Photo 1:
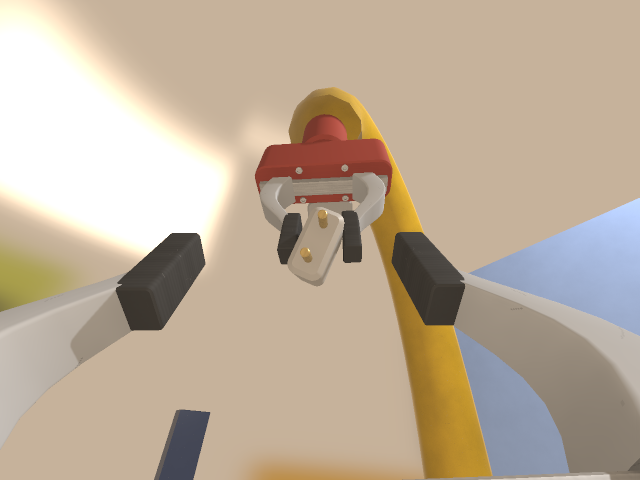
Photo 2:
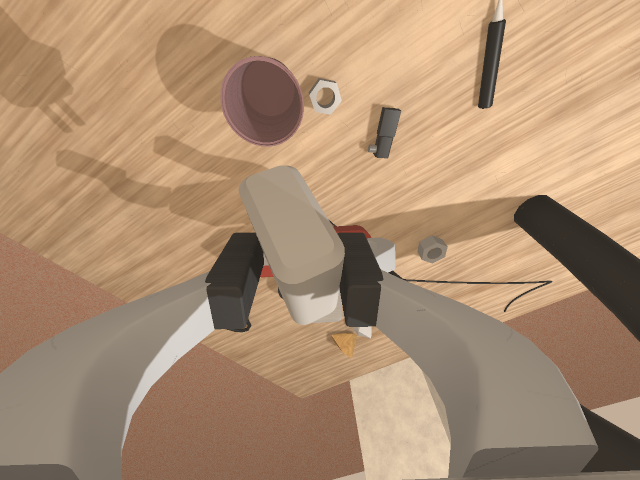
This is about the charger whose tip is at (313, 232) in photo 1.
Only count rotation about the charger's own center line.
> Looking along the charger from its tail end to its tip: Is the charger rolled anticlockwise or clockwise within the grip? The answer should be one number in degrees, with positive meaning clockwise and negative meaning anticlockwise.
-25
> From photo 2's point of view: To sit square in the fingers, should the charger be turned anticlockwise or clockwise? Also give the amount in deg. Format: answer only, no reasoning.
25 degrees clockwise
